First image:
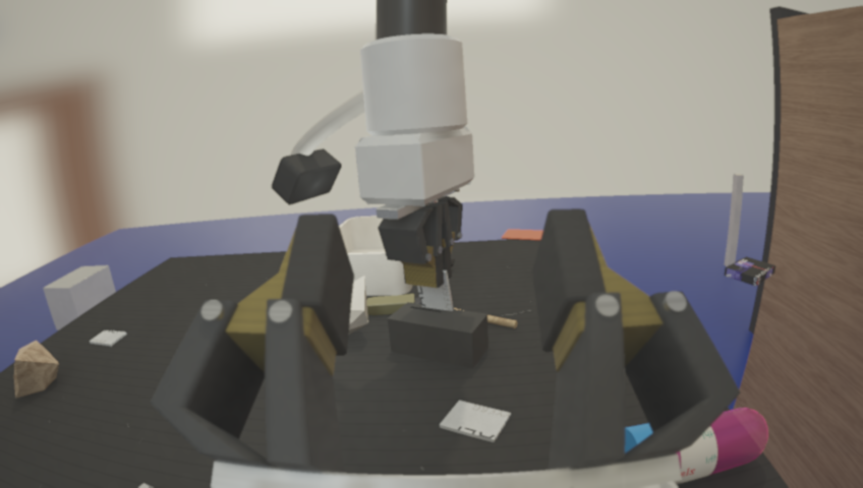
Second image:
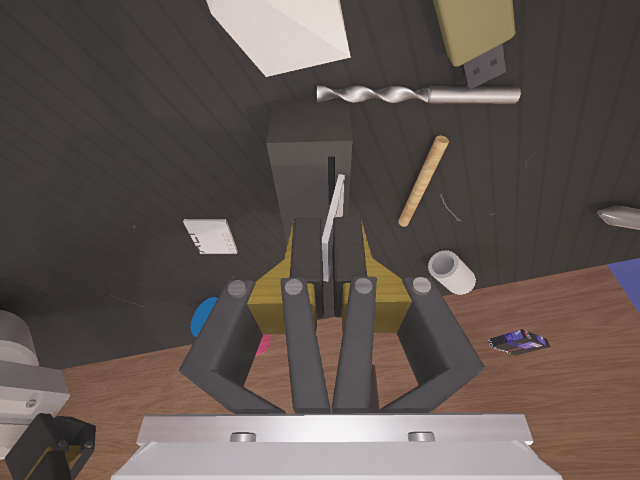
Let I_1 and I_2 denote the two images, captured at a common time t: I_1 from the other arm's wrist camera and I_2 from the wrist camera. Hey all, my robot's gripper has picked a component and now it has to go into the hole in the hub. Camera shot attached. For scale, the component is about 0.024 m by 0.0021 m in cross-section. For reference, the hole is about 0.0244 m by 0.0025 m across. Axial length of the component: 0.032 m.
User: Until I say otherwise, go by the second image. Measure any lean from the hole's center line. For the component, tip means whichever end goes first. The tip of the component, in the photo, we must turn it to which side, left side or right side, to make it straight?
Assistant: left

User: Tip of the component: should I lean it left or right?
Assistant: Left.

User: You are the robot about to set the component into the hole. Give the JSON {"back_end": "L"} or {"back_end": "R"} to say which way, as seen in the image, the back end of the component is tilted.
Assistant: {"back_end": "L"}

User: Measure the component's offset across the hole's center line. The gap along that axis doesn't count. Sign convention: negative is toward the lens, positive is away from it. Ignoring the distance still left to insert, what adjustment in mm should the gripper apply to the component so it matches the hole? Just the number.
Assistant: -8

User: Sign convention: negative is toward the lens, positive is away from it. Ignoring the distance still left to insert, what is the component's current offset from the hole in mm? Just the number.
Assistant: 8

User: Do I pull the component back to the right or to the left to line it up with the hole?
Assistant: left
